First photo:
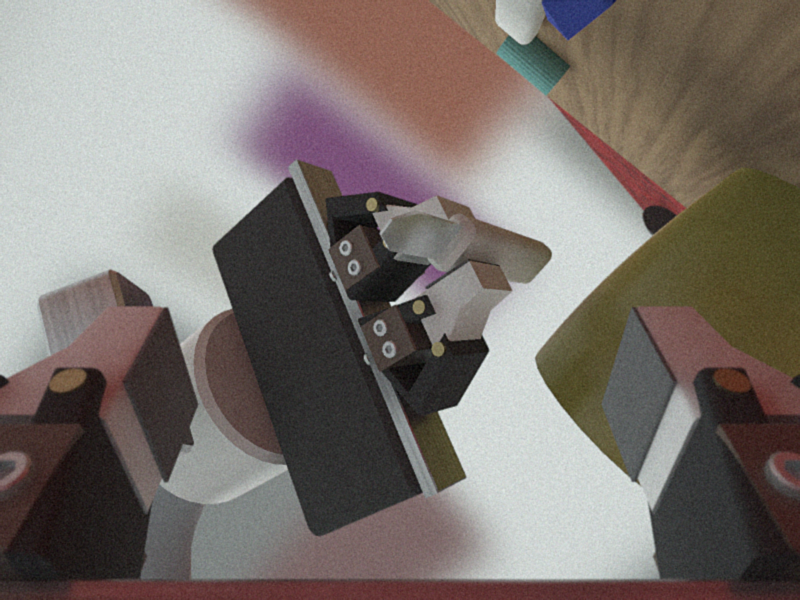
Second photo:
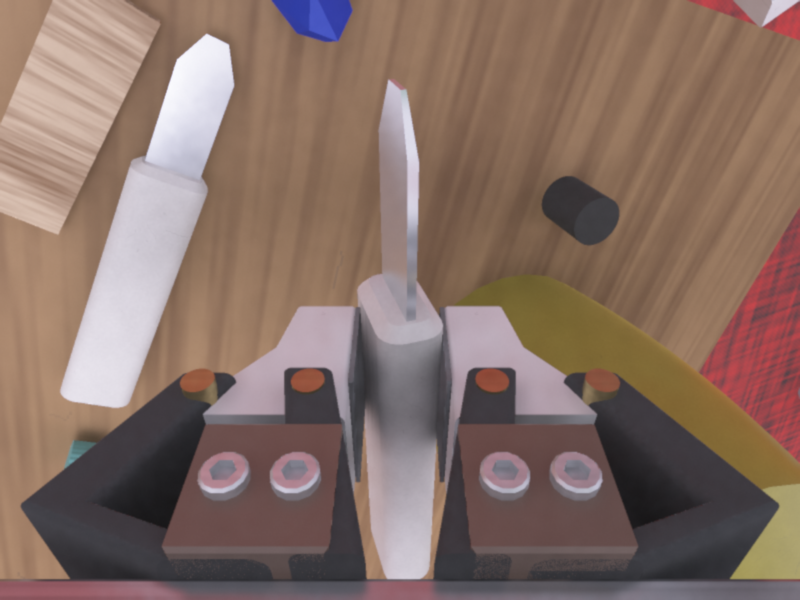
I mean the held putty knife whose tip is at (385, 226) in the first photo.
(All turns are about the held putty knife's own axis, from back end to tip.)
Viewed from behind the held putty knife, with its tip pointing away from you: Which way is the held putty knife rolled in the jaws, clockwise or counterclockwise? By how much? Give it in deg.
18° clockwise
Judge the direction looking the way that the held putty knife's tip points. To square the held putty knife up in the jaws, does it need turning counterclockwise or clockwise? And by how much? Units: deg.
18° counterclockwise
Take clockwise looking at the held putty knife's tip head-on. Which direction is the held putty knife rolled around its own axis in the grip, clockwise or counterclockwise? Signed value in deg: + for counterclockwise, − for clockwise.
18
